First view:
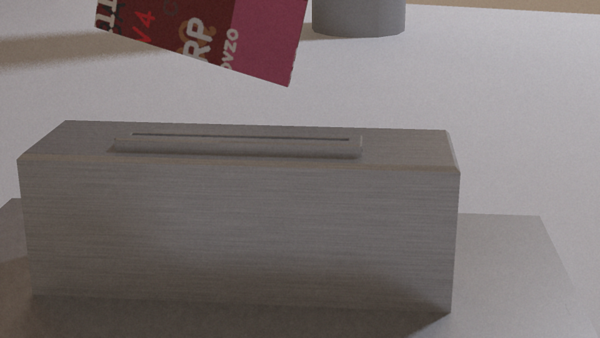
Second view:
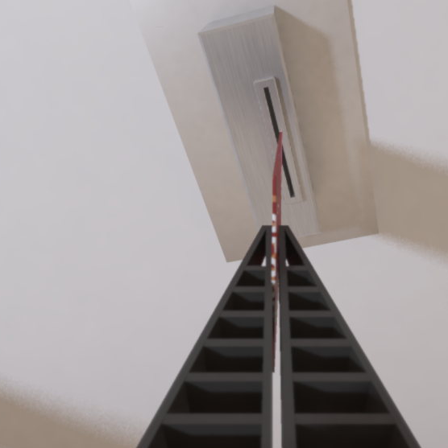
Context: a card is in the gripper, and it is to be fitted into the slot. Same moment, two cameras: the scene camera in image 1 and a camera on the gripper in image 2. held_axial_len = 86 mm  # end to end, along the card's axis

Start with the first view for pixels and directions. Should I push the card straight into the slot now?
Not yet. Swing the card's back end 12° left and 4° to the far side, pivoting on its leading end. Turn it 14° counterclockwise, as seen from its back end. Move the card 1.2 cm right and 0.5 cm to the near side. Then slide it straight in.
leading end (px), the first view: [188, 56]
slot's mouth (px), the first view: [238, 136]
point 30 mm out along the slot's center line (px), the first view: [236, 17]
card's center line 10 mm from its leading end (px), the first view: [195, 17]
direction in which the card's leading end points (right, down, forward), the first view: [-0.22, 0.91, 0.36]
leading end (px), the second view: [280, 191]
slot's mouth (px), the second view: [280, 146]
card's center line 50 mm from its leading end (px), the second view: [277, 231]
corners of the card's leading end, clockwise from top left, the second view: [280, 132], [282, 132], [280, 245], [278, 245]
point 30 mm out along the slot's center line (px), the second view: [281, 174]
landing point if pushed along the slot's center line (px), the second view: [280, 172]
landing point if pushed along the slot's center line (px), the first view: [192, 131]
